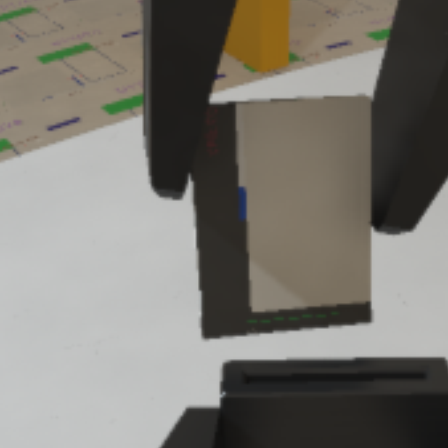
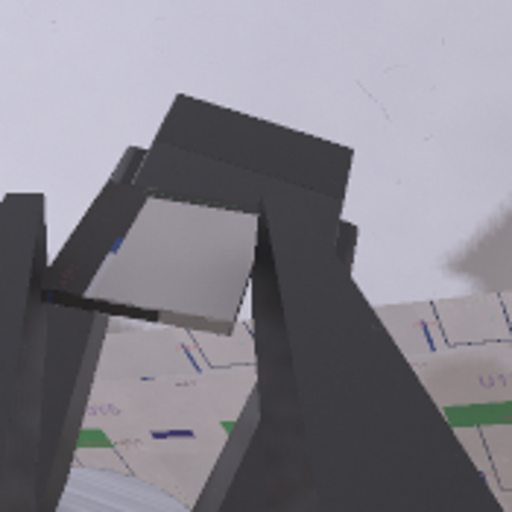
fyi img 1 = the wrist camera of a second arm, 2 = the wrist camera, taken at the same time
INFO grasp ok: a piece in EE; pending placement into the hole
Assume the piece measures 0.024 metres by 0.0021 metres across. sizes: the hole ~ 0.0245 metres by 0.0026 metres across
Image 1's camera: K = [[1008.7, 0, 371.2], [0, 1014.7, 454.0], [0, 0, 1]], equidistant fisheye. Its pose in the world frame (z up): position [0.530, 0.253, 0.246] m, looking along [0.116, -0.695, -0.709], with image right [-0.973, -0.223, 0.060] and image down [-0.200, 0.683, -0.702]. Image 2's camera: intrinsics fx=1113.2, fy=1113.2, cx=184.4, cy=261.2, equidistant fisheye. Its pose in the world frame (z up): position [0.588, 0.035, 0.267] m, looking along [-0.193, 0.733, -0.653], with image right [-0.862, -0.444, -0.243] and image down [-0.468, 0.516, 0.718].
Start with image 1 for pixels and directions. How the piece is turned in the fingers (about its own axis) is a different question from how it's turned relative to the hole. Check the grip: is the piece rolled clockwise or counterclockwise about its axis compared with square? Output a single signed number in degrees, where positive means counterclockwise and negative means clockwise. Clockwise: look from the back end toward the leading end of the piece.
-2.5
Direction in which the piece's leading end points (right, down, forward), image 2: [0.21, -0.46, 0.86]
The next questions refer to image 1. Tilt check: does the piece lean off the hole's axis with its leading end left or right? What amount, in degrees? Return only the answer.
Right, 1.4°
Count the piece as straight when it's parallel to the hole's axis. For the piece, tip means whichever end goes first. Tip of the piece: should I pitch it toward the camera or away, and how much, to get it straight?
Away, 8.2°
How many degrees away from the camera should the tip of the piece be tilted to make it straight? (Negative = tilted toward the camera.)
8.2°
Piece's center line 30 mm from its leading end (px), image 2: (135, 303)
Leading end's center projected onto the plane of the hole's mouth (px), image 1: (287, 348)
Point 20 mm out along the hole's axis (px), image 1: (338, 236)
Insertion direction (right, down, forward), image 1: [-0.03, 0.82, 0.57]
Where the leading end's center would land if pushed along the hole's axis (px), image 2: (192, 188)
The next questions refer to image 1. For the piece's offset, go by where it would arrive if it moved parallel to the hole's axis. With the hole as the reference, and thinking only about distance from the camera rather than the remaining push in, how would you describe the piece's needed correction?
Closer to the camera
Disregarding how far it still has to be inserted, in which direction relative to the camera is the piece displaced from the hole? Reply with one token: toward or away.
away
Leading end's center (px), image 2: (188, 200)
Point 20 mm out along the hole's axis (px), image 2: (195, 327)
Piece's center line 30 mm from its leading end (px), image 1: (280, 114)
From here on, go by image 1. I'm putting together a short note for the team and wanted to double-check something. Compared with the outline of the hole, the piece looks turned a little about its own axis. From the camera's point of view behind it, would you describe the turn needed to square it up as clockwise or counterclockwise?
Clockwise
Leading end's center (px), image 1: (287, 329)
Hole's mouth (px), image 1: (337, 374)
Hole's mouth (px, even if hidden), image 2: (224, 243)
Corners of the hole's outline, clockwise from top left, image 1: (246, 371), (425, 367), (428, 377), (246, 381)
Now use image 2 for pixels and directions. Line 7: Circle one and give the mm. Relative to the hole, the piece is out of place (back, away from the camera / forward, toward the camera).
Forward, toward the camera, 7 mm
